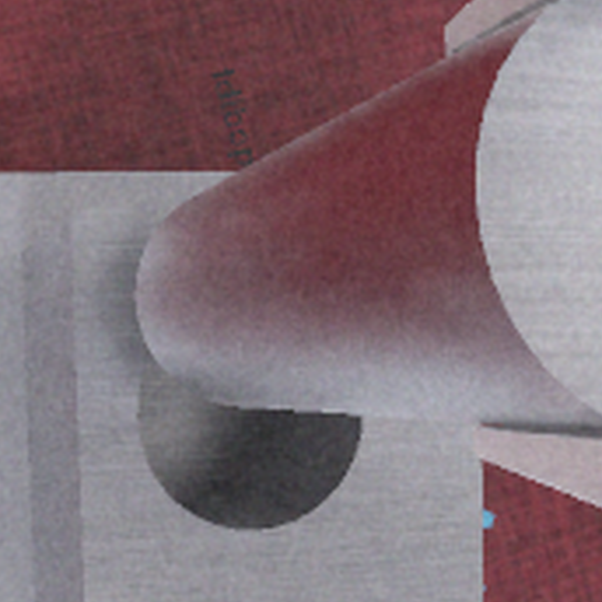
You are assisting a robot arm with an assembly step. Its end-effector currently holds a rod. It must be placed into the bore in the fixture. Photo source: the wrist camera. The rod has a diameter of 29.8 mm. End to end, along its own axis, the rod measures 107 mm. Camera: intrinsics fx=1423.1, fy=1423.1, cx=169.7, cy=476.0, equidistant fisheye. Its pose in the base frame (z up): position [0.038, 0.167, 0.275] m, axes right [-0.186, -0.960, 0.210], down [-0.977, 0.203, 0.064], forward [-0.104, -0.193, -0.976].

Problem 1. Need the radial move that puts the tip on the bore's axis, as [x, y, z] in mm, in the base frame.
[-16.7, -1.9, 0.0]
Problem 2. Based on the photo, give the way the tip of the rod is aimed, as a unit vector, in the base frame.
[0.00, 0.00, -1.00]
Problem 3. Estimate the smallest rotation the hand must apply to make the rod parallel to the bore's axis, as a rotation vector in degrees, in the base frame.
[0, 0, 0]
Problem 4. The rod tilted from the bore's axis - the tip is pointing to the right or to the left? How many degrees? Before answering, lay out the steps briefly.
Tip at (245, 295)
50 mm back along its center line: (375, 266)
If it were straight, that would be at (375, 266)
The difference has a component of 0.0 px to the right
At about 9.4 px/mm, that's 0.0 / 9.4 = 0.0 mm
Its back end leans asin(0.0 / 50) = 0° that way
Answer: 0°
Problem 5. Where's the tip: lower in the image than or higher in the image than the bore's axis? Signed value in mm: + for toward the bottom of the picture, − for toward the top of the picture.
-16.0
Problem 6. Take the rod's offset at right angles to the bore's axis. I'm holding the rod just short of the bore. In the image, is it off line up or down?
up
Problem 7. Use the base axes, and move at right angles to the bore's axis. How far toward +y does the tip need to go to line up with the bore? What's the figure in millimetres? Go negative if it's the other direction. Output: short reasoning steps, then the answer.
Move to the right ≈ 5.0 mm, along [-0.19, -0.98, 0.00]
Move toward the bottom of the picture ≈ 16.0 mm, along [-0.98, 0.19, 0.00]
y: 5.0 × -0.98 + 16.0 × 0.19 = -1.9 mm
Answer: -1.9
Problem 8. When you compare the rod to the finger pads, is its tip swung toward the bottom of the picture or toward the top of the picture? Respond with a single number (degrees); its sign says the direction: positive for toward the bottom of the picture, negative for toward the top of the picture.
0
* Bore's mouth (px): (252, 413)
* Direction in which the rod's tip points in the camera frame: [-0.21, -0.06, 0.98]
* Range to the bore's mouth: 20.5 cm
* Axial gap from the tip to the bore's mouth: 14.3 mm
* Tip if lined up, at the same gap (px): (281, 415)
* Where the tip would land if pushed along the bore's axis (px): (219, 301)
